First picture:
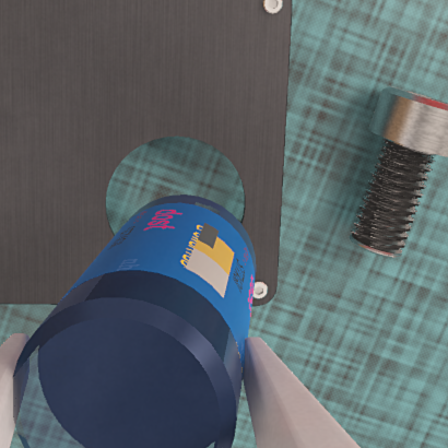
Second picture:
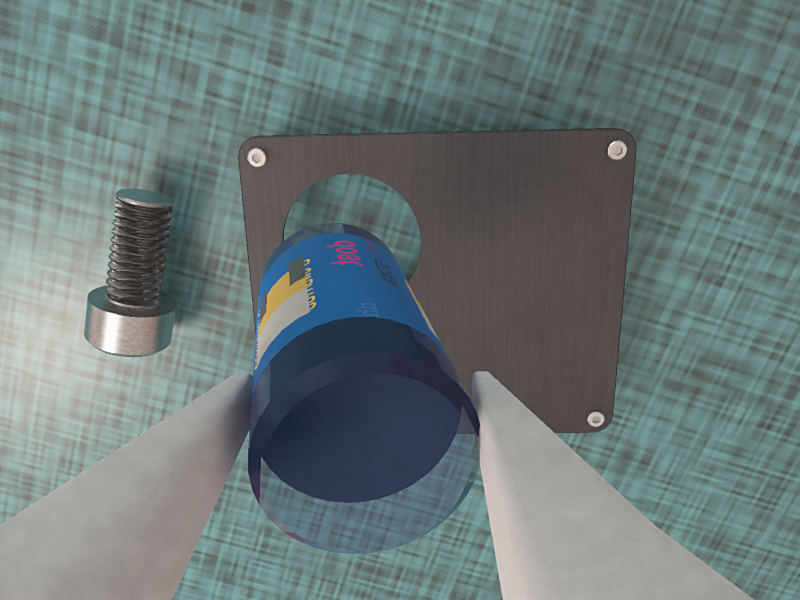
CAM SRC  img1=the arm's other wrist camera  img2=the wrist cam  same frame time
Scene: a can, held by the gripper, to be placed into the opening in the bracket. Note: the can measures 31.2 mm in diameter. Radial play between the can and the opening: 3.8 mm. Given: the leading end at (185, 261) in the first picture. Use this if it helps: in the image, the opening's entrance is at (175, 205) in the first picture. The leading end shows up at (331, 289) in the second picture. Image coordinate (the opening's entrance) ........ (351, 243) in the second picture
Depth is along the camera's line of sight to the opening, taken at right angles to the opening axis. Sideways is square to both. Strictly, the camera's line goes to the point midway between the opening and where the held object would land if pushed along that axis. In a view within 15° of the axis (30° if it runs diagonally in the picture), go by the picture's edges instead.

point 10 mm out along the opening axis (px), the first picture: (177, 215)
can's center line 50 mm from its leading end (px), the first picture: (142, 359)
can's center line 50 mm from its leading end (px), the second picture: (356, 402)
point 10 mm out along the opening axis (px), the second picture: (348, 253)
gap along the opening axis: 43.0 mm
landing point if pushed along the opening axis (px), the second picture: (349, 241)
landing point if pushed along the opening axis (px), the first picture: (177, 207)
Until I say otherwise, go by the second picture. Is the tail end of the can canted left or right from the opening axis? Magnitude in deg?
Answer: right, 11 deg
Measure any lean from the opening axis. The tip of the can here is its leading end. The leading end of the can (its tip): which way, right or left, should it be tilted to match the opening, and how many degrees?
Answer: Right, 11°
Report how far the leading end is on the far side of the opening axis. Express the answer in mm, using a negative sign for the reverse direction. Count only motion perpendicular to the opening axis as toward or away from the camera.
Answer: -0.4
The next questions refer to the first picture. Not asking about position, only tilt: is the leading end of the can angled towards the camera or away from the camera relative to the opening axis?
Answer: away
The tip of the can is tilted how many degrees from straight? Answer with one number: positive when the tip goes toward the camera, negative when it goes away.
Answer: -4°
